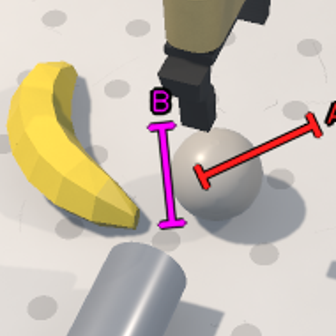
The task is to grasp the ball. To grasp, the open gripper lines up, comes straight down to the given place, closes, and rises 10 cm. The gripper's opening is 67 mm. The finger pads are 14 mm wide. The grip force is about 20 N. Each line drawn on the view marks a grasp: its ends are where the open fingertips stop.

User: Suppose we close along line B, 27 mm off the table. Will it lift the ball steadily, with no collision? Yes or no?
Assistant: No
